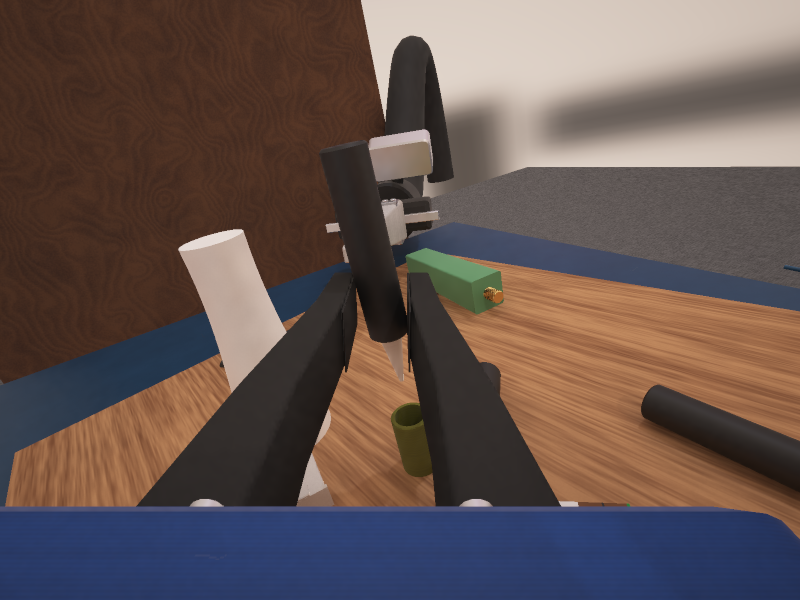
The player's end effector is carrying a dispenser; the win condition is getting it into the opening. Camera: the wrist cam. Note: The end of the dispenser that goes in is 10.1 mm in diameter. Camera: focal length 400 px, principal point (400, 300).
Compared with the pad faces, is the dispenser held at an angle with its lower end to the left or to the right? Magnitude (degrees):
Right, 12 degrees
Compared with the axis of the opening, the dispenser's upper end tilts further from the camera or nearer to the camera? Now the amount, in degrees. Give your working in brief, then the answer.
Lower end at (401, 380)
50 mm back along its center line: (375, 277)
If it were straight, that would be at (376, 277)
The difference has a component of 0.0 px further from the camera
At about 0.88 px/mm, that's 0.0 / 0.88 = 0.0 mm
Its upper end leans asin(0.0 / 50) = 0° that way
Answer: 0 degrees
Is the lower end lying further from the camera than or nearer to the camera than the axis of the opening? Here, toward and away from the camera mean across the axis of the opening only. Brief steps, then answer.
Lower end at (401, 380), opening at (409, 415)
Gap along the axis ≈ 16.1 mm
Pushed straight in, it lands at (408, 408)
Its miss has a component of 6.6 px further from the camera
Scale that way ≈ 1.45 px/mm
Offset = 6.6 / 1.45 = 4.6 mm
Answer: Further
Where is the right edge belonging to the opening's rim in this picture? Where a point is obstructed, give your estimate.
(424, 411)
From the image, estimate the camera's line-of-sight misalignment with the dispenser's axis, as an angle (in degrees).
55 degrees
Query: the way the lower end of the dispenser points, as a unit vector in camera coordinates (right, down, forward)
[0.21, 0.89, 0.41]
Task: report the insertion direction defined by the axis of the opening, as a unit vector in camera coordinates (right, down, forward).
[0.20, 0.89, 0.41]
